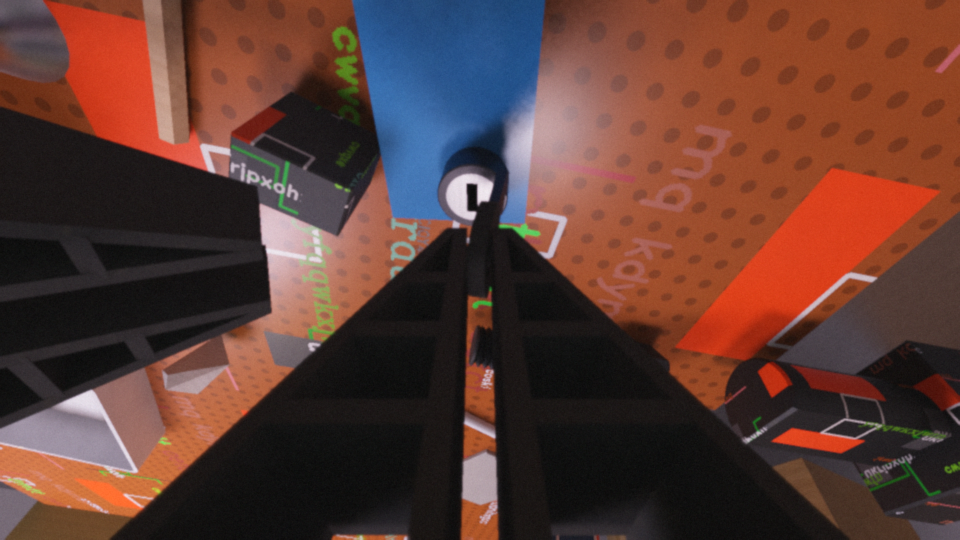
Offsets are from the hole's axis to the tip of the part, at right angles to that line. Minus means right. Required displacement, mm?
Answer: 7.8 mm
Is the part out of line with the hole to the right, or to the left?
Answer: right
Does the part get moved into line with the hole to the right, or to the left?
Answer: left
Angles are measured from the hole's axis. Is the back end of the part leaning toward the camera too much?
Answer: No
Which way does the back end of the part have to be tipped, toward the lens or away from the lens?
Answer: Toward the lens
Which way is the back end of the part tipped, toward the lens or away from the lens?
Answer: Away from the lens
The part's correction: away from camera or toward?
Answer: Away from the camera.
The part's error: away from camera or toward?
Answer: Toward the camera.
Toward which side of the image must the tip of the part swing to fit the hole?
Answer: Left
